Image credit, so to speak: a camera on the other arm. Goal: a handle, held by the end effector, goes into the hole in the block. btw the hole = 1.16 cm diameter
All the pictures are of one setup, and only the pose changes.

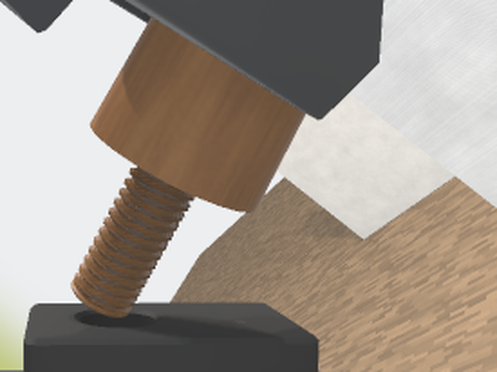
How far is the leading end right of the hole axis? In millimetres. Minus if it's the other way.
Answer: -2.7
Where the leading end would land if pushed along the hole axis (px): [99, 314]

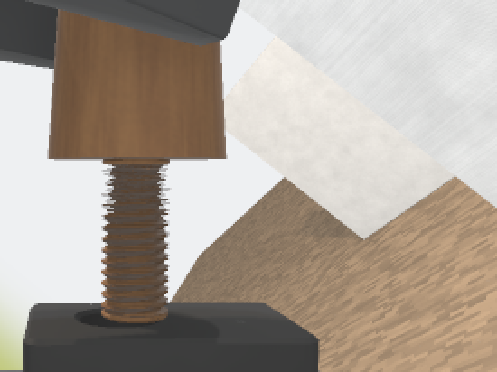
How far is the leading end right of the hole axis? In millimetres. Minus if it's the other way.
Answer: +2.4
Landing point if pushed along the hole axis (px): [134, 316]

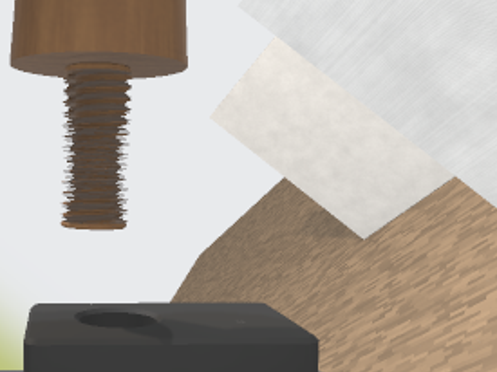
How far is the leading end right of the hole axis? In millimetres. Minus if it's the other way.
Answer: -3.6
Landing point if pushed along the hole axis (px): [93, 314]

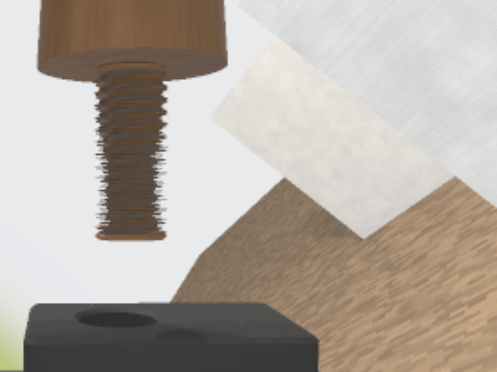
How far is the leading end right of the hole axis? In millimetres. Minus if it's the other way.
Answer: +1.7
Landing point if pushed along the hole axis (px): [129, 325]

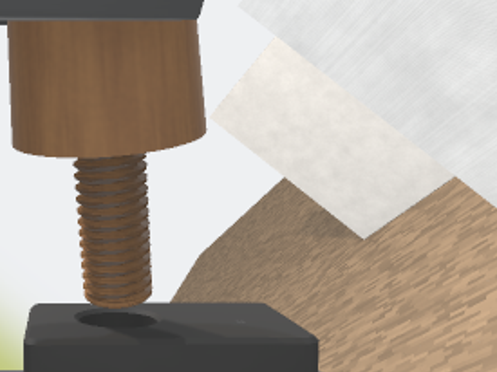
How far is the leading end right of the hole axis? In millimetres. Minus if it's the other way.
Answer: 0.0
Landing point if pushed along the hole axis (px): [118, 320]

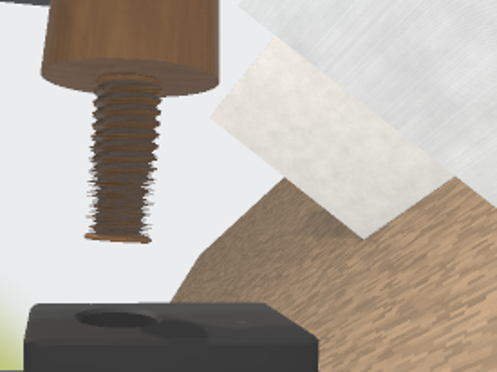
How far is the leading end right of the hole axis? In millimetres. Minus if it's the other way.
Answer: -0.1
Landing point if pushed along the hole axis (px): [116, 318]

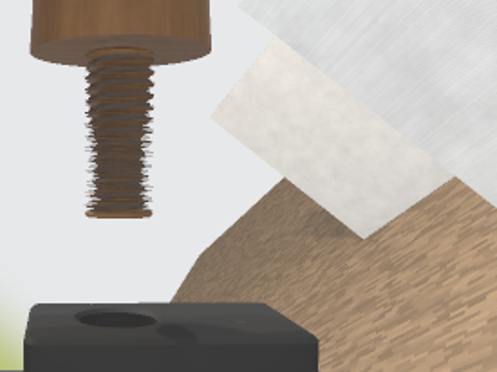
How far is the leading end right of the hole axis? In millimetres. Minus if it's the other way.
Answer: 0.0
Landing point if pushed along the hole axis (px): [117, 317]

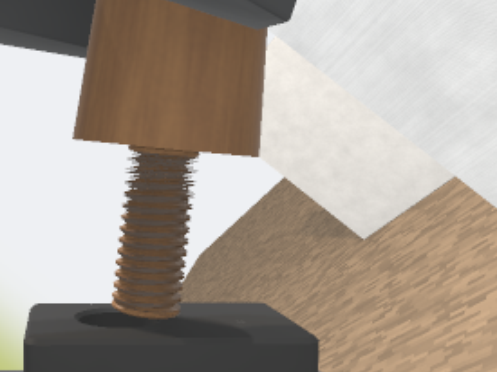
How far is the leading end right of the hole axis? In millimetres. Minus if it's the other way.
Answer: +3.9
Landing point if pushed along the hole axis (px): [144, 320]
